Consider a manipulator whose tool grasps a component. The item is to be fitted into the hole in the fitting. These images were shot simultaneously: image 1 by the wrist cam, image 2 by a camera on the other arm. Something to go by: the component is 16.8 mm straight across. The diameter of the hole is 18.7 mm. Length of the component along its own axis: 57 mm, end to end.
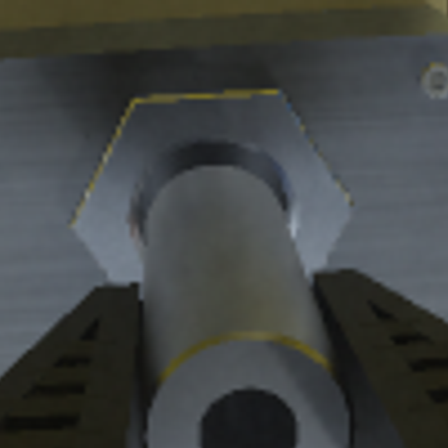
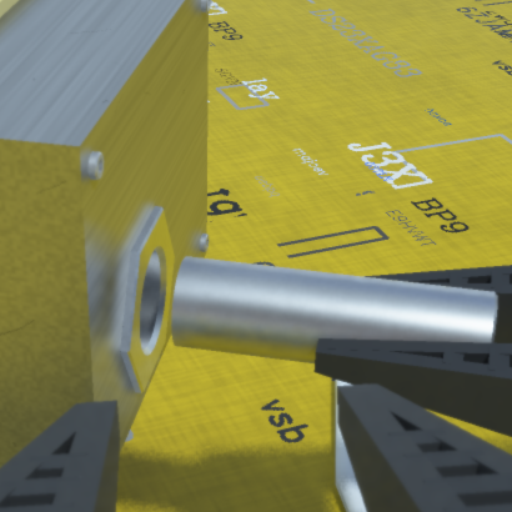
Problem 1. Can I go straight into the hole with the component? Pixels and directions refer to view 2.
Yes. It's lined up and straight, so push it straight in.
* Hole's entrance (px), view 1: x=213, y=217
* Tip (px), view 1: x=215, y=234
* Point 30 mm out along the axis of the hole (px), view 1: x=226, y=296
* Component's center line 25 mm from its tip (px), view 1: x=227, y=302
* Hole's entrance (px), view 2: x=153, y=300
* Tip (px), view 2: x=181, y=301
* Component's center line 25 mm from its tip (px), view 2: x=315, y=317
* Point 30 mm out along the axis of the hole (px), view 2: x=313, y=319
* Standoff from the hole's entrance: 5.4 mm
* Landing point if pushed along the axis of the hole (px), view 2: x=153, y=298
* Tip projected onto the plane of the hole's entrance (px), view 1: x=214, y=222
